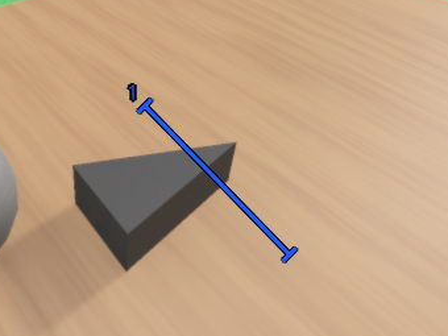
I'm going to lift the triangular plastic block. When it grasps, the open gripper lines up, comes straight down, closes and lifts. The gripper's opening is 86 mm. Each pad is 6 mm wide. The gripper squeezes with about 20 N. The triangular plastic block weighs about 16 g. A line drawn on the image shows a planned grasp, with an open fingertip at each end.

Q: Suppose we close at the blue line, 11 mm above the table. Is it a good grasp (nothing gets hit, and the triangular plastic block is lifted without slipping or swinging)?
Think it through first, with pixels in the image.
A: Open fingertips: [144, 105] and [289, 254]
Way in: clear.
The fingers overlap it by 7 mm from their tips.
Width at the pads: 9 mm
Once gripped, the pads press on it about 20° from head-on.
Weight: about 16 g
Center of mass: [146, 197], 24 mm horizontally from the middle of where it's gripped
The pads can hold that.
Answer: Yes
